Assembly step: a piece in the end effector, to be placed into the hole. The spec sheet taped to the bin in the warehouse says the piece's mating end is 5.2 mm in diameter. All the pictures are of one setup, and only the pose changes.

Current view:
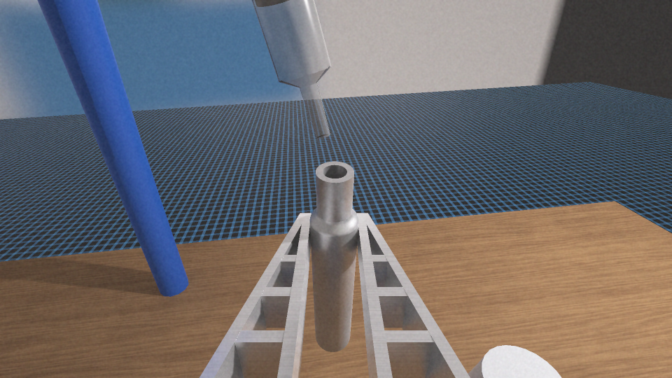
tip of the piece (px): (323, 136)
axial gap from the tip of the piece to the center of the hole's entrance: 12.1 mm

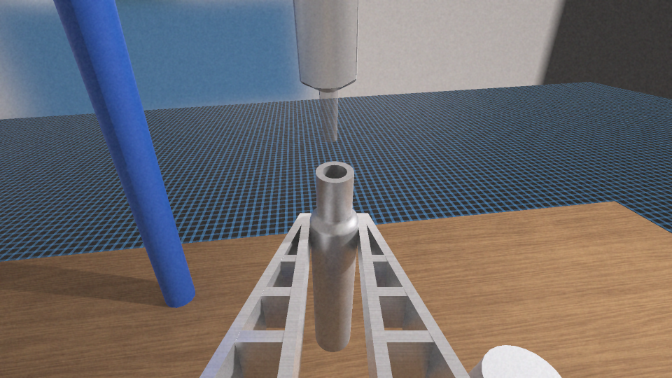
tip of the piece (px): (330, 138)
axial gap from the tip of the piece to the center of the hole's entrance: 11.5 mm

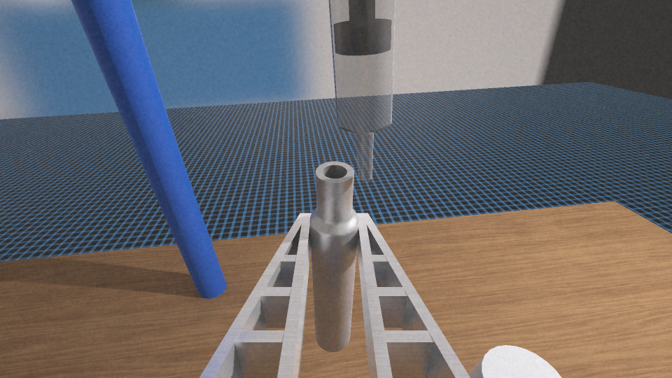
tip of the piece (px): (365, 177)
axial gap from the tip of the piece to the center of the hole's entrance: 0.4 mm

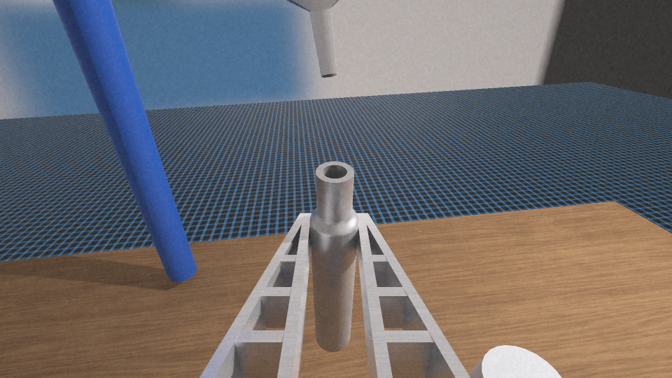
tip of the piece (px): (329, 75)
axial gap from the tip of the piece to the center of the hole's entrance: 30.0 mm

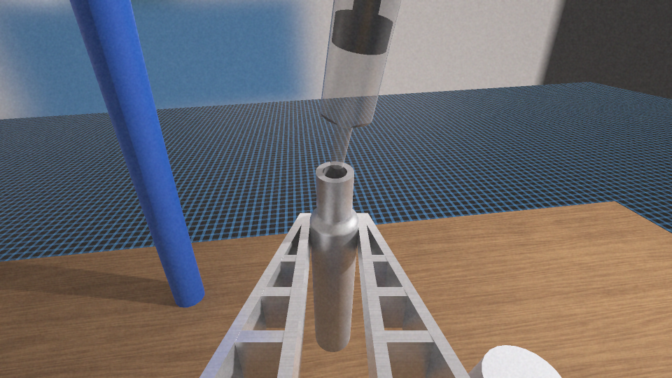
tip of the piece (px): (336, 165)
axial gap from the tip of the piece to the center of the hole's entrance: 1.7 mm

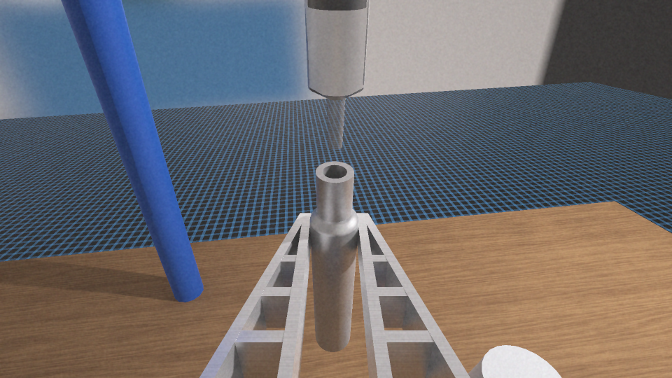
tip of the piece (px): (335, 146)
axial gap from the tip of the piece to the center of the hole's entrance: 9.2 mm

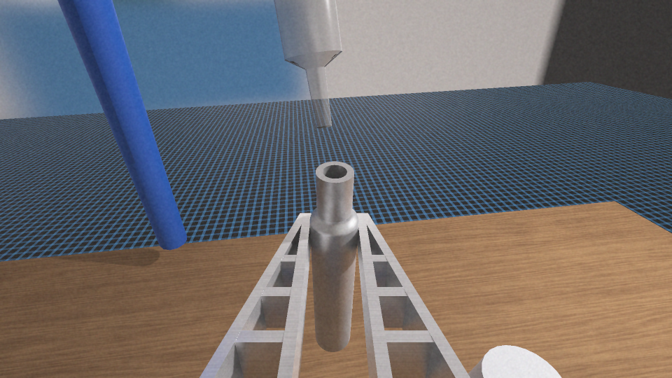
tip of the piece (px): (324, 126)
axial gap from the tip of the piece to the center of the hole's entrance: 17.6 mm

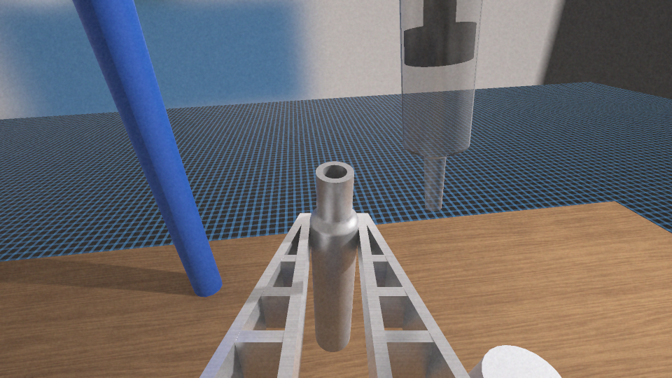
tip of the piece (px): (433, 206)
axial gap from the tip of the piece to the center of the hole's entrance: 2.3 mm
